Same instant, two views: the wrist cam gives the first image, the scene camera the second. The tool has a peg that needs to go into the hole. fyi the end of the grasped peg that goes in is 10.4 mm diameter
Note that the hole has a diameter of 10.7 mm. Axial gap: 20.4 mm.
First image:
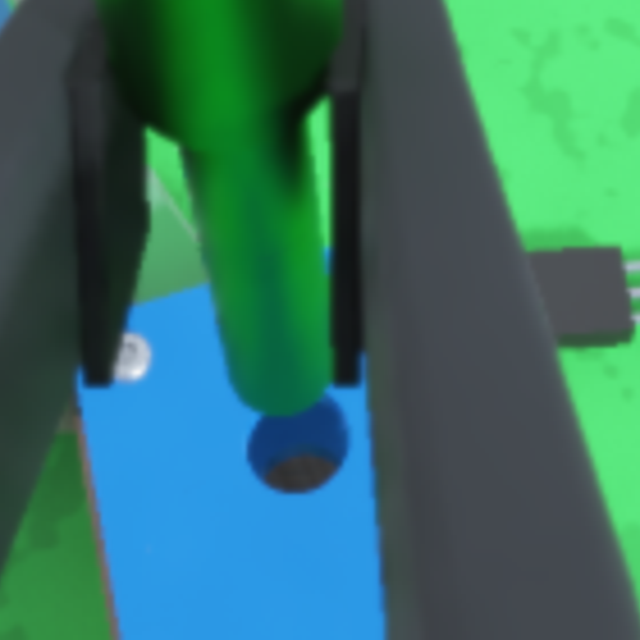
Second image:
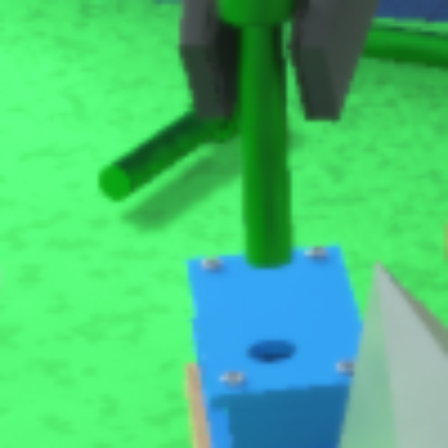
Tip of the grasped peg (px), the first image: (281, 359)
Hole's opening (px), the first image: (297, 438)
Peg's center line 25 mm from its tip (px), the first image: (260, 234)
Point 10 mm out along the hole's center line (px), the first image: (292, 396)
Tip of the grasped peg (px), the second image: (269, 259)
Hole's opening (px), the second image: (271, 351)
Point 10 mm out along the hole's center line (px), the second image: (268, 307)
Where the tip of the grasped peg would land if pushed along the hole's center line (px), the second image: (275, 348)
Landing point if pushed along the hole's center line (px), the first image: (291, 449)
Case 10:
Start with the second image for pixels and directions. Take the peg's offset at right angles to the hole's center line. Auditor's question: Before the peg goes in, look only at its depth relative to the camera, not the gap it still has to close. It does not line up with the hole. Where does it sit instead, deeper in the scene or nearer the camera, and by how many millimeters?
Deeper in the scene, 0.9 mm
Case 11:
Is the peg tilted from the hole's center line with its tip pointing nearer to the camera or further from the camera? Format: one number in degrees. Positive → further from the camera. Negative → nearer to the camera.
-1
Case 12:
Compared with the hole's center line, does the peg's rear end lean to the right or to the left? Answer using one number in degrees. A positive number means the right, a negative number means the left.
1
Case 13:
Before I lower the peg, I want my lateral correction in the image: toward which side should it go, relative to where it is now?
The left.
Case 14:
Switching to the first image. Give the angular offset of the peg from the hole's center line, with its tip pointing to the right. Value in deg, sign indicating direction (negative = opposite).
1
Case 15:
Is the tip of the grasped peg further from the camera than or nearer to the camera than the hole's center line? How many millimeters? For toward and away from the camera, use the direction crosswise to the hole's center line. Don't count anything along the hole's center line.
0.9 mm nearer
